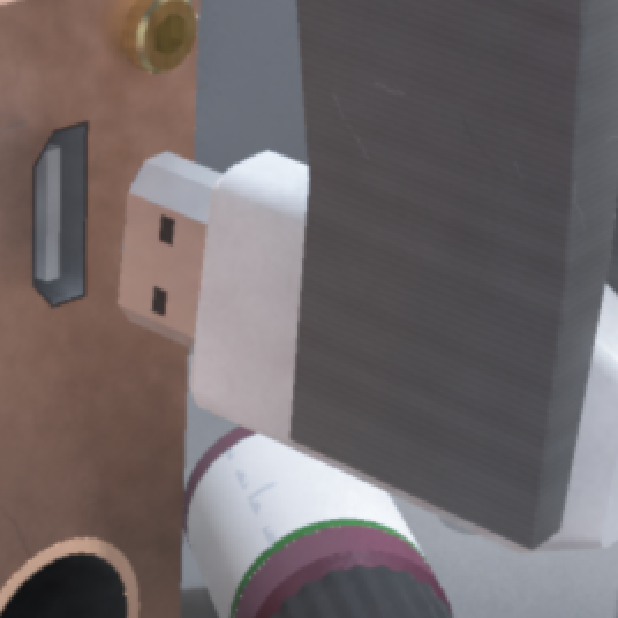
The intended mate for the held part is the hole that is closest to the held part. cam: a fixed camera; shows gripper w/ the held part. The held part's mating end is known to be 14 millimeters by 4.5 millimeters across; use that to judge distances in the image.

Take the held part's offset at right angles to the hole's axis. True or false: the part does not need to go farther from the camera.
True

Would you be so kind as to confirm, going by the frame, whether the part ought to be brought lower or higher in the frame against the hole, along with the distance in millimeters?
Lower, 1 mm

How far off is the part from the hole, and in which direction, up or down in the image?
1 mm up

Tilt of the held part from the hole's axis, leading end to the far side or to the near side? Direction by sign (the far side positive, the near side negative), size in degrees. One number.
-10.1

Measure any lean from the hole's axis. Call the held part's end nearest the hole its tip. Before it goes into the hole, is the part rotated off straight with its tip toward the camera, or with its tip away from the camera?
It's rotated with its tip toward the camera.

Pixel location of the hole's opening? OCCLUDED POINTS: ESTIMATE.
[59, 218]

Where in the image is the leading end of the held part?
[138, 239]

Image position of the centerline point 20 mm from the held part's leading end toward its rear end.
[345, 327]

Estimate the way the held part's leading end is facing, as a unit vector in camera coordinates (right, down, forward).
[-0.79, -0.35, 0.51]

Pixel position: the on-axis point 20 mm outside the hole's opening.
[236, 293]

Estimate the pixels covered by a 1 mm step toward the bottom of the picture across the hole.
12.5

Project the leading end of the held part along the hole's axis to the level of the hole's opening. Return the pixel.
[82, 215]
